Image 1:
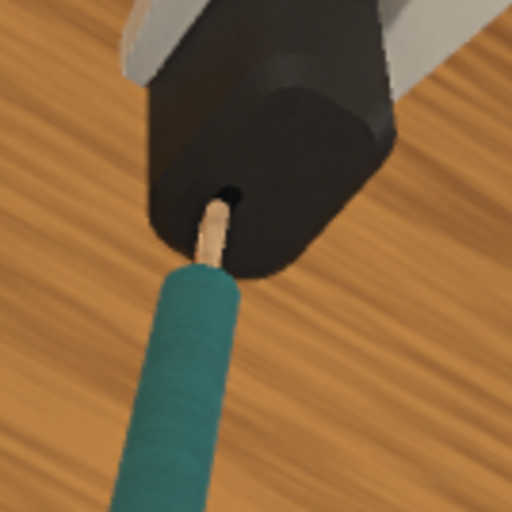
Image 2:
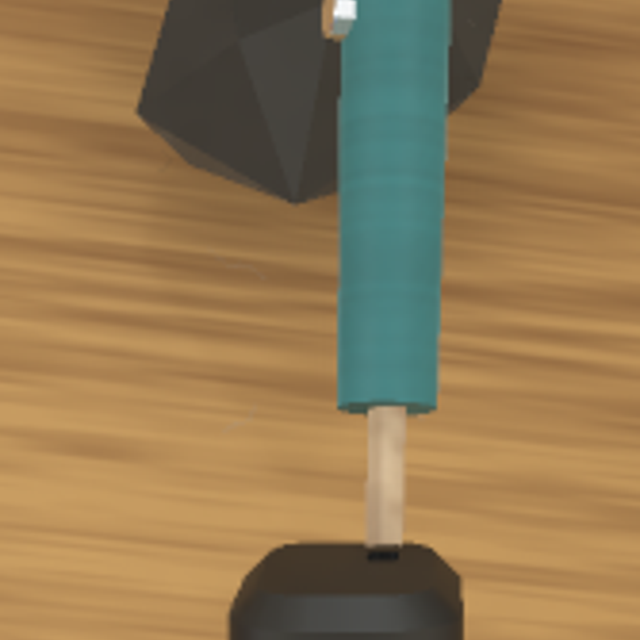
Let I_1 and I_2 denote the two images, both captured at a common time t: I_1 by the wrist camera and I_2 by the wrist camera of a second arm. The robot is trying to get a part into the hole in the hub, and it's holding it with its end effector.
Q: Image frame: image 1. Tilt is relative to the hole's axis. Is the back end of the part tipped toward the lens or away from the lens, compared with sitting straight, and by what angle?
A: Away from the lens, 10°
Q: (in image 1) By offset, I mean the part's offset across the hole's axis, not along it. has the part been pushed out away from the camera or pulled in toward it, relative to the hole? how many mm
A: pushed out away from the camera, 0.8 mm
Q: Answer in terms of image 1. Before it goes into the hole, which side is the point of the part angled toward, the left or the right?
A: It's angled toward the right.
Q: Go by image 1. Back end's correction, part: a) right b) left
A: a
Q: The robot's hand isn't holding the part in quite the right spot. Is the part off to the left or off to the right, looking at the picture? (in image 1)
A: It's off to the left.
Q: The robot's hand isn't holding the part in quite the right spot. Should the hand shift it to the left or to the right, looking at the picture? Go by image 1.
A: It should shift it to the right.
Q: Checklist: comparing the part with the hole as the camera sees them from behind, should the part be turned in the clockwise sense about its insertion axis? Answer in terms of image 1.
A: Yes
